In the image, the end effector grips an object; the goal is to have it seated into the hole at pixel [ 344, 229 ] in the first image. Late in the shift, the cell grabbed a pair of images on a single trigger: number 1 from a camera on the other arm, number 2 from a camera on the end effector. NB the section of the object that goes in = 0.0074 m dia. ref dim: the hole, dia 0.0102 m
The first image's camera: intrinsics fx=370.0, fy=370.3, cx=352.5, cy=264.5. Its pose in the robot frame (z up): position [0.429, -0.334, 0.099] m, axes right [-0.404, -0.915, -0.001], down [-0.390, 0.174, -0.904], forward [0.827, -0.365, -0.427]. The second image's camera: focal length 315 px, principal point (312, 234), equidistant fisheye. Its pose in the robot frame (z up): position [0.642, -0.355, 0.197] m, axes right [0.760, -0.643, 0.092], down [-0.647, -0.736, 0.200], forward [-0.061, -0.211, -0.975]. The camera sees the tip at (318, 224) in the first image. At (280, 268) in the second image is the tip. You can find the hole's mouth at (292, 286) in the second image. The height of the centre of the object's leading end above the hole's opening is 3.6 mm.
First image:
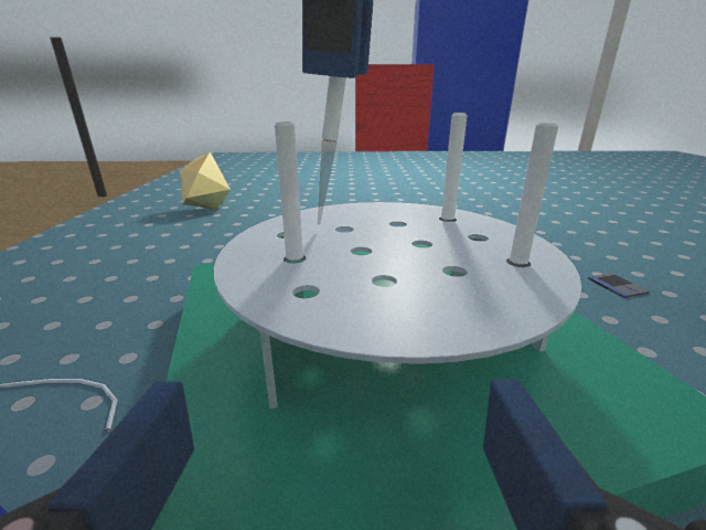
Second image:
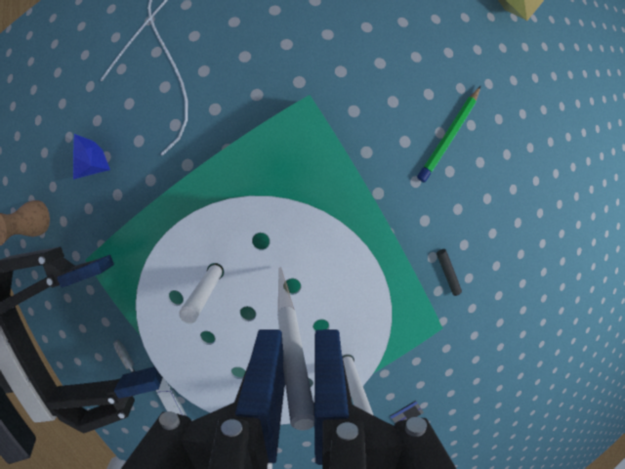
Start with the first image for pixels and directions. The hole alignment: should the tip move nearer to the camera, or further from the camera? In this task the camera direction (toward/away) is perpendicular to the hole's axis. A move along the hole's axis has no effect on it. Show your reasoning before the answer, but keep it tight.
The first image: tip at (318, 224), hole at (344, 229)
The second image: tip at (280, 268), hole at (292, 286)
Let g be the gap along the axis, d the offset away from the first image's camera, and s the offset to the right in the first image
s ≈ -13.7 mm
In the first image it looks 2.6 mm out along the axis: 0.94 g + 0.34 d + 0.01 s = 2.6
In the second image it looks -5.6 mm across the axis (right is positive): 0.96 d + 0.28 s = -5.6
Solving: g = 3.6 mm, d = -1.8 mm
Final answer: Further

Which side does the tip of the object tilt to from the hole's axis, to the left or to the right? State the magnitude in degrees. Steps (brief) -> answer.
Tip at (318, 224)
50 mm back along its center line: (331, 124)
If it were straight, that would be at (314, 123)
The difference has a component of 17.2 px to the right
At about 2.12 px/mm, that's 17.2 / 2.12 = 8.1 mm
Its back end leans asin(8.1 / 50) = 9° that way, so its tip points to the left
Final answer: 9° left

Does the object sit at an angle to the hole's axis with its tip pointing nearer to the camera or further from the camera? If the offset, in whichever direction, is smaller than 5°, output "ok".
ok

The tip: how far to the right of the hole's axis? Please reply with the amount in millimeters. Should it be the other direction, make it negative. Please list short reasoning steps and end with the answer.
Tip at (318, 224), hole at (344, 229)
Gap along the axis ≈ 3.6 mm
Pushed straight in, it lands at (318, 231)
Its miss has a component of 25.5 px to the left
Scale that way ≈ 1.87 px/mm
Offset = 25.5 / 1.87 = 13.6 mm
Final answer: -13.6
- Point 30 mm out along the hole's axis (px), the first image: (343, 173)
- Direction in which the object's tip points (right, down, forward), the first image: [-0.16, 0.90, 0.41]
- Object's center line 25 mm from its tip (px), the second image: (283, 291)
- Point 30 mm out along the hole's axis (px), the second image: (294, 309)
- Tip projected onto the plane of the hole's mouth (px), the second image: (280, 266)
